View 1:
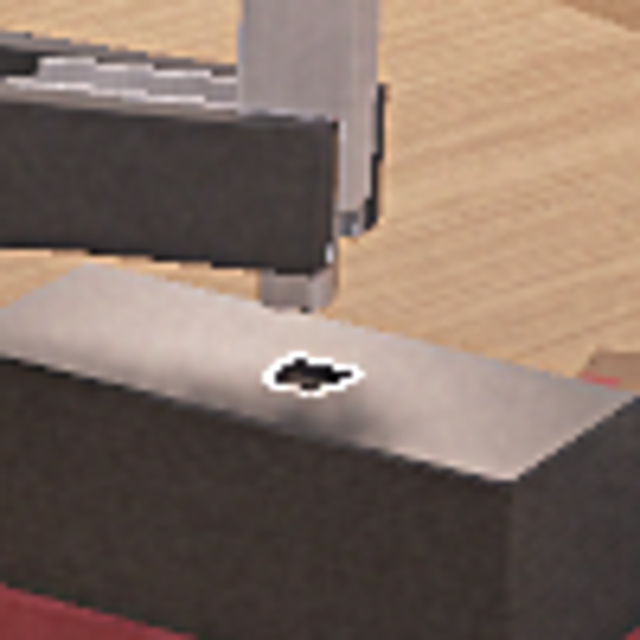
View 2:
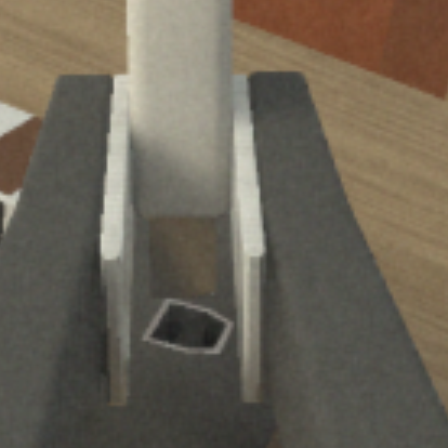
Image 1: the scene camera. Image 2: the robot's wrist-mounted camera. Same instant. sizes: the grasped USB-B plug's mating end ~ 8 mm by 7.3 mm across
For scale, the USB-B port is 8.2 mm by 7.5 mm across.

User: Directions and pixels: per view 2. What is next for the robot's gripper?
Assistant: Swing the grasped USB-B plug's top 8 degrees to the right, pivoting on its leading end. Turn it 18 degrees clockwise, as seen from its top. Move the grasped USB-B plug 2 mm to the right and 2 mm away from the viewer. Then guide it straight in.
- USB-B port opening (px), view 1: (309, 376)
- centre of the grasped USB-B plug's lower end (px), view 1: (294, 303)
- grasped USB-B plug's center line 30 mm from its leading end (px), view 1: (308, 44)
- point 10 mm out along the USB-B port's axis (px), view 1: (309, 294)
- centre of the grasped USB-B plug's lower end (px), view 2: (183, 281)
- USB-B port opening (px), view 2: (190, 328)
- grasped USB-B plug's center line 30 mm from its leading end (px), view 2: (180, 39)
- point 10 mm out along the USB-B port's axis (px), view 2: (201, 257)
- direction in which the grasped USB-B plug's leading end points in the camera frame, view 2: [0.00, 0.90, 0.44]
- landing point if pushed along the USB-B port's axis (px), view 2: (174, 337)
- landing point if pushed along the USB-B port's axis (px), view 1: (294, 367)
